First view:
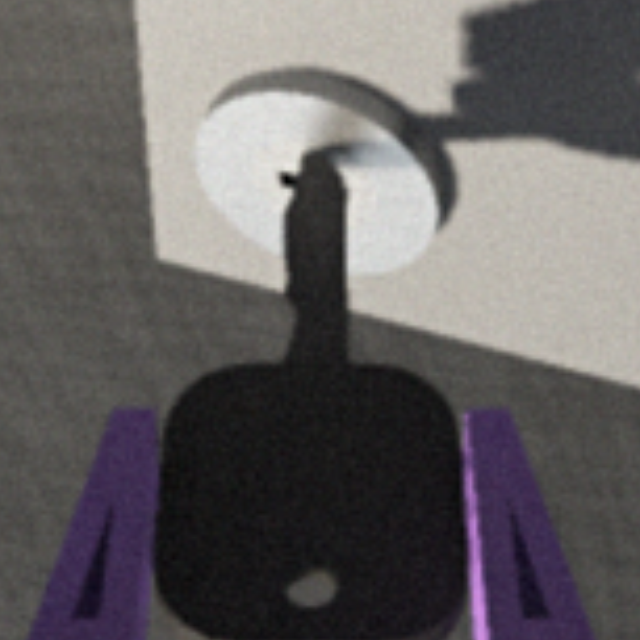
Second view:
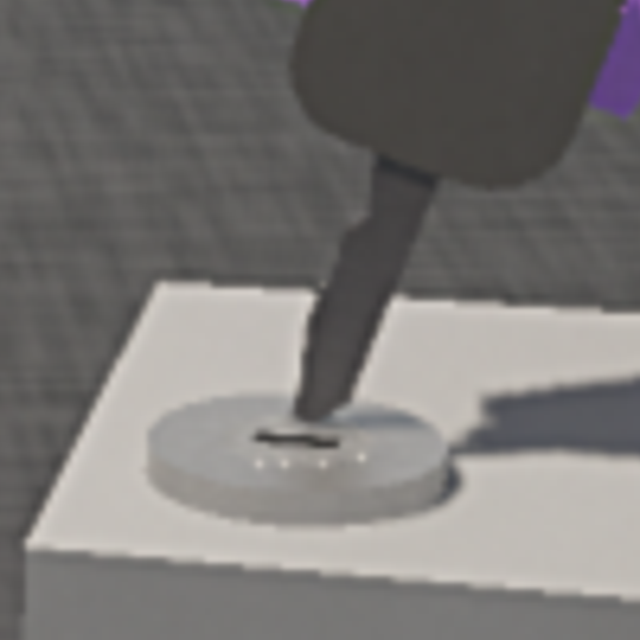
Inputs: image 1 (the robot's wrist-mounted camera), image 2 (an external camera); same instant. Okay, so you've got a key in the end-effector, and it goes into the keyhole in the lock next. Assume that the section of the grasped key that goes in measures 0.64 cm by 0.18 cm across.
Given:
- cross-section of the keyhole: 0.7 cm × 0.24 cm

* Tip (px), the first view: (311, 160)
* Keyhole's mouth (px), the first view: (313, 186)
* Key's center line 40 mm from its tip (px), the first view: (311, 561)
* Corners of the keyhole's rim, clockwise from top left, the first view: (279, 169), (348, 186), (348, 203), (279, 186)
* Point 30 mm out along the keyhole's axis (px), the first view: (202, 466)
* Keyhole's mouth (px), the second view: (296, 440)
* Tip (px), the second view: (302, 418)
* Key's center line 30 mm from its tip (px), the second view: (433, 88)
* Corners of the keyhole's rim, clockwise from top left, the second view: (255, 432), (341, 439), (337, 449), (251, 442)
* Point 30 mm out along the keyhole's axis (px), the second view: (309, 90)
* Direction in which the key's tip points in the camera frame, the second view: [-0.27, 0.89, 0.36]
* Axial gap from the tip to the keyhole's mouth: 0.5 mm
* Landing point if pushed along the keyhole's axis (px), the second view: (302, 424)
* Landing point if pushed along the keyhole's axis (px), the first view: (312, 156)
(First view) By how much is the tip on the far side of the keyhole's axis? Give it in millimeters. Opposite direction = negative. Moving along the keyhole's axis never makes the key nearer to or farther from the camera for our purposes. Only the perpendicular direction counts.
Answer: -4.0
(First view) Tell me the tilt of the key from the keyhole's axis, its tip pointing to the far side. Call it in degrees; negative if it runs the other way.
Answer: +8
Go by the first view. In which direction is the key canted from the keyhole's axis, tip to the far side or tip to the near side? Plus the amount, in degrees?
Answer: Far side, 8°
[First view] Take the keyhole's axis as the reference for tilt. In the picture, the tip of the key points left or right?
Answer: left
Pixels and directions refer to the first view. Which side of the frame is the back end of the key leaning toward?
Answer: Right
